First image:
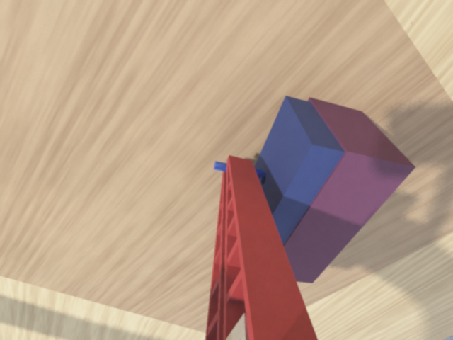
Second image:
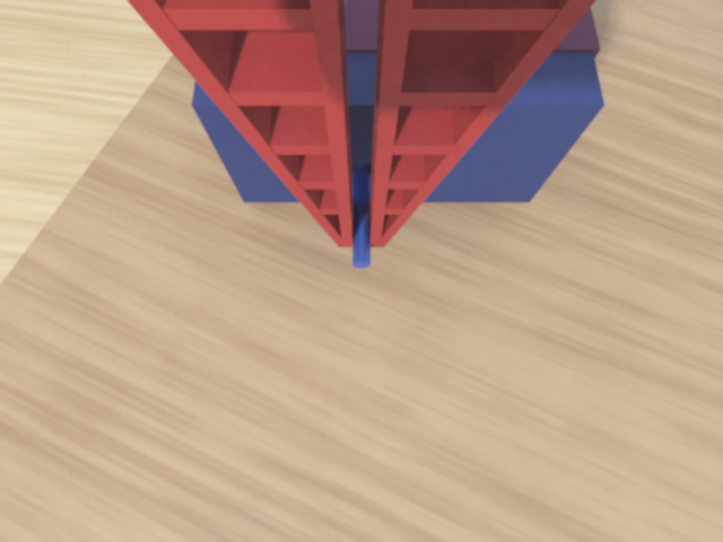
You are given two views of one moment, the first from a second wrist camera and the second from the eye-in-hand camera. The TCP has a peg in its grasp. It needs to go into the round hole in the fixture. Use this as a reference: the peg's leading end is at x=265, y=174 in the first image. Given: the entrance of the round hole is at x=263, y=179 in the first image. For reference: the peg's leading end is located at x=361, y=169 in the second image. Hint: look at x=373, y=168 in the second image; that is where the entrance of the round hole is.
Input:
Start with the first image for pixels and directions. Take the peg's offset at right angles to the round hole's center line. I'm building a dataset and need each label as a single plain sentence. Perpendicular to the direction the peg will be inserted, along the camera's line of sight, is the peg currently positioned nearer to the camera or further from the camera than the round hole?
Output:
It is positioned nearer to the camera.
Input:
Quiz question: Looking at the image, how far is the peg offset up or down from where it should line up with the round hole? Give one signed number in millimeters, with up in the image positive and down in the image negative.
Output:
+2.8 mm
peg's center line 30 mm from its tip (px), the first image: x=218, y=165
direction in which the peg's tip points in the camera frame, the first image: [0.96, 0.18, 0.22]
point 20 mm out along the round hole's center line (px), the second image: x=373, y=227
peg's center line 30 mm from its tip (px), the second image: x=361, y=258
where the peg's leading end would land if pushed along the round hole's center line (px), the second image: x=361, y=168
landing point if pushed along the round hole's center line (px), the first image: x=265, y=174
